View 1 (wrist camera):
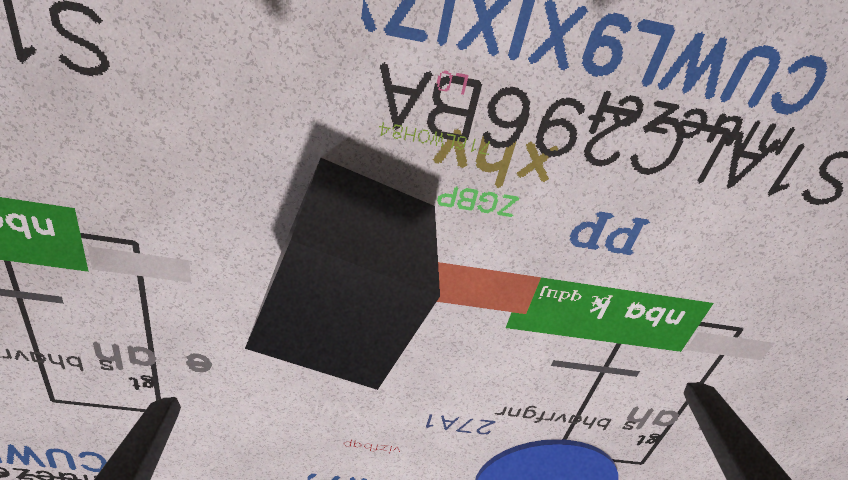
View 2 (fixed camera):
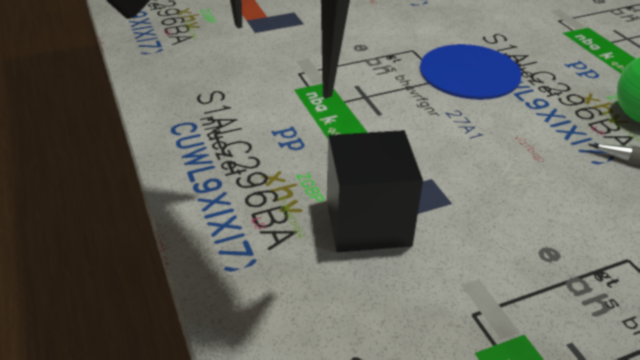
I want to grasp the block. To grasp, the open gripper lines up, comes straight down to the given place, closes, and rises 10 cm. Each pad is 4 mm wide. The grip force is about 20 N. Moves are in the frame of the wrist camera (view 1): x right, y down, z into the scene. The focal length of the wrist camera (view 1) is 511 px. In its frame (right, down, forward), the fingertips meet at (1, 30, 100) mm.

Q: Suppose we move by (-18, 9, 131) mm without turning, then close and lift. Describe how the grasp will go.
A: It slips out as the fingers close.

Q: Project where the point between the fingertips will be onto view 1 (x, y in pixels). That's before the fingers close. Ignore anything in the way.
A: (386, 326)

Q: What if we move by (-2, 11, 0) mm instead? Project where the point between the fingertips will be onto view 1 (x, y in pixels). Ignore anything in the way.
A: (419, 451)

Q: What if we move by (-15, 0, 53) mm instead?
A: (379, 340)

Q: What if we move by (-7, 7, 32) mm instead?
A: (401, 384)
